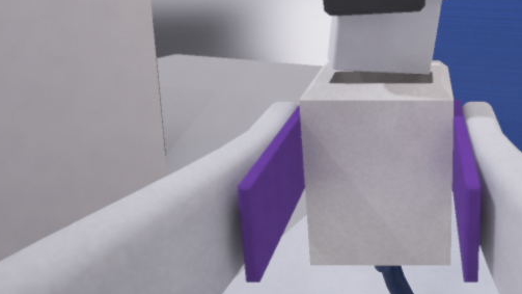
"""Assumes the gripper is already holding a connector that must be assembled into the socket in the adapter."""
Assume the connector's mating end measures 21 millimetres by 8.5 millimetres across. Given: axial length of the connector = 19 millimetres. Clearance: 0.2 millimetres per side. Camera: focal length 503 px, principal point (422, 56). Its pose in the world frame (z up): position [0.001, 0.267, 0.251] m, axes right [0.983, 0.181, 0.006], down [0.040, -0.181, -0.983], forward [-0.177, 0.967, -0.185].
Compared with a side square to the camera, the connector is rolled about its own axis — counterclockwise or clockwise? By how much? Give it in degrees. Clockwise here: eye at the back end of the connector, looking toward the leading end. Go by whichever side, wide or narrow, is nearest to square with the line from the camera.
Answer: 15° counterclockwise
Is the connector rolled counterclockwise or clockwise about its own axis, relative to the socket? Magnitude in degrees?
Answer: 17° counterclockwise
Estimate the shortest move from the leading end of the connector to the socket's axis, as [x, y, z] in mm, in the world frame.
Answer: [1.3, -1.5, -0.1]
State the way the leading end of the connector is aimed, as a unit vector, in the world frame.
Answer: [-0.16, 0.04, -0.99]
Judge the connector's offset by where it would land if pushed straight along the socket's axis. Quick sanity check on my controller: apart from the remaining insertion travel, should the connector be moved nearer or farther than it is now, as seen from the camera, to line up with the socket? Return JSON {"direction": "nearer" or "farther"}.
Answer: {"direction": "nearer"}
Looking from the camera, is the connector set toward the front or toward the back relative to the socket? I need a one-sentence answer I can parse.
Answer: It is set toward the back.
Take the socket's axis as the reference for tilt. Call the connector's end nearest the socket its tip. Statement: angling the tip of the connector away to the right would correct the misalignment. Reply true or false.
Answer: true
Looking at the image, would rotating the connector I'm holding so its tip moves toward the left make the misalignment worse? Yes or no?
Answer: Yes
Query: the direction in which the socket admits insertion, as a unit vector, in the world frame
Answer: [-0.01, 0.07, -1.00]
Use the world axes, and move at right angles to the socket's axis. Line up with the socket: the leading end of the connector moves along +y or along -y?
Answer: -y
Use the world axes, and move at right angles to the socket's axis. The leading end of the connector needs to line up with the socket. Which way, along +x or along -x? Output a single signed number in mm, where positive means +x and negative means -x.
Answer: 1.3
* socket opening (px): (382, 77)
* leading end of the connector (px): (378, 66)
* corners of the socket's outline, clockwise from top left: (335, 71), (432, 71), (433, 83), (327, 83)
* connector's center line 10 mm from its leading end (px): (384, 21)
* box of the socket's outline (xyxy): [327, 71, 433, 83]
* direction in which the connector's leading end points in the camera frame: [-0.15, 0.96, 0.25]
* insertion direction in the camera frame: [0.00, 0.97, 0.26]
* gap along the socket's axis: 1.8 mm
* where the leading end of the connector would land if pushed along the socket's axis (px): (378, 74)
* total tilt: 9°
